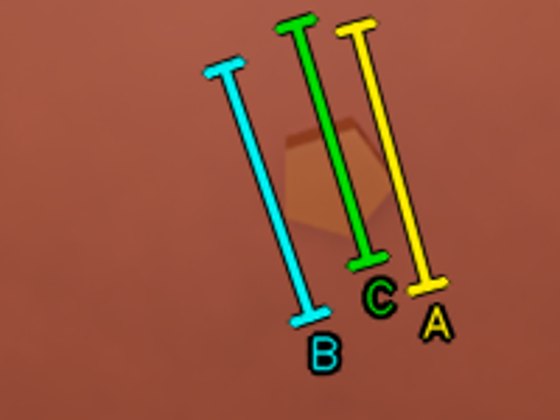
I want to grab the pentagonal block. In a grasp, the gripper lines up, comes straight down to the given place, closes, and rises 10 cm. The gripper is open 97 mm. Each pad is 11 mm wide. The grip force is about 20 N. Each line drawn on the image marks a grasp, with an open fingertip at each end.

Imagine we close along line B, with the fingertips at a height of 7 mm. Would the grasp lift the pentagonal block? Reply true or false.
false
